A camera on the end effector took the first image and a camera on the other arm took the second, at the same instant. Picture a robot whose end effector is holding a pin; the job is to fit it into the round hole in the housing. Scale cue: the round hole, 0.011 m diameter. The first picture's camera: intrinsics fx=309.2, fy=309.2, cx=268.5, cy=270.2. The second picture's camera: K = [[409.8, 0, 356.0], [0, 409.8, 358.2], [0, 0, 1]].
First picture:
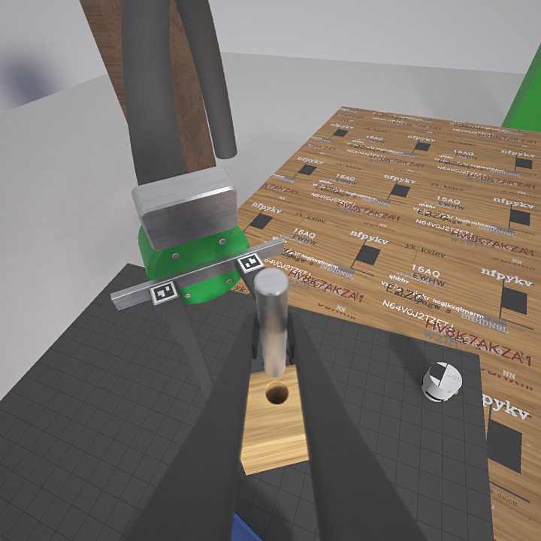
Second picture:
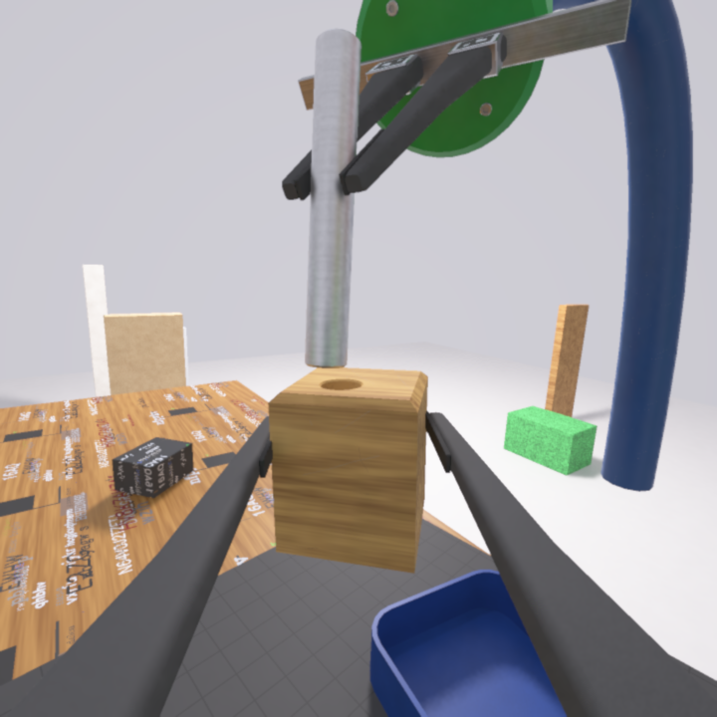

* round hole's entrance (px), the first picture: [276, 392]
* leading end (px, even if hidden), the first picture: [274, 367]
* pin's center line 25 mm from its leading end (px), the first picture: [273, 346]
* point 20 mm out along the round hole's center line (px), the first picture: [276, 374]
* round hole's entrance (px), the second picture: [341, 384]
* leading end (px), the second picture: [325, 366]
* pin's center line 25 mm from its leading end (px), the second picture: [329, 262]
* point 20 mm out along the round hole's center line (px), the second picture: [339, 309]
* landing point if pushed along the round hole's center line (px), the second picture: [326, 393]
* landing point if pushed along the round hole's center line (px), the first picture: [274, 373]
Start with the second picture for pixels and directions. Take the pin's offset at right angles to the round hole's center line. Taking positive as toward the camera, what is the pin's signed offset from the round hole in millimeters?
+8.8 mm
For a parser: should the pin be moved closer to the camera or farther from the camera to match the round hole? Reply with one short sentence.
It should be moved farther from the camera.
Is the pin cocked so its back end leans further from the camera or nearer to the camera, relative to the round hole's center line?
further
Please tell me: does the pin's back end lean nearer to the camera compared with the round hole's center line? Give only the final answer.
no
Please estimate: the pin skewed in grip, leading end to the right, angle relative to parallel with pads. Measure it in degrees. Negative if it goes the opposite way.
-1
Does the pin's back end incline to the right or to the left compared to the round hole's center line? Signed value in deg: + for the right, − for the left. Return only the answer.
3
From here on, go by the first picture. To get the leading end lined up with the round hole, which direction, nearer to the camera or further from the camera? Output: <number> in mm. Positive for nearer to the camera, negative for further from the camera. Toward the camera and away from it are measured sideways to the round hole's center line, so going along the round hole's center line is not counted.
9.5
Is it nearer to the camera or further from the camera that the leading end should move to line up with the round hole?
nearer
